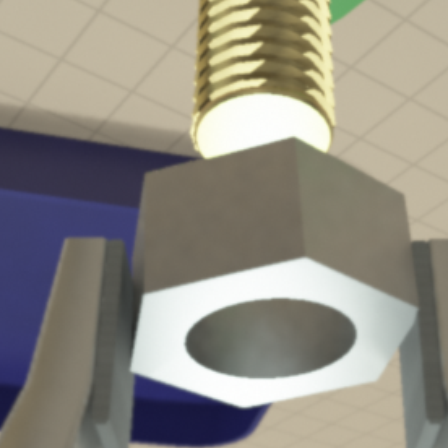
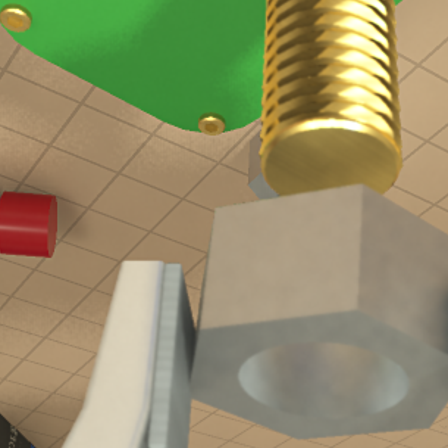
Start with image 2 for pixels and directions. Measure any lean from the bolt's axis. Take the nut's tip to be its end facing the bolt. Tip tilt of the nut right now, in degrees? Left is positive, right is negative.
-3.0°
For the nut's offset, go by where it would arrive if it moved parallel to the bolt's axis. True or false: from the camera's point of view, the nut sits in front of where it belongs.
False
